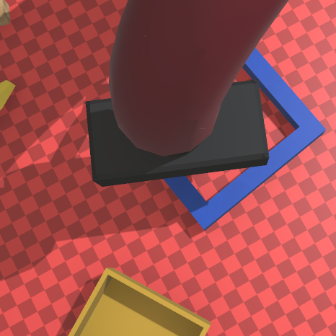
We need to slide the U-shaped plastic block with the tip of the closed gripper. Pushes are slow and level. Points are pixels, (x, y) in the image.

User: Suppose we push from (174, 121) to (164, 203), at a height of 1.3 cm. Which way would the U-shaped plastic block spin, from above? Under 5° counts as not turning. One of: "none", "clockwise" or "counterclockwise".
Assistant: counterclockwise
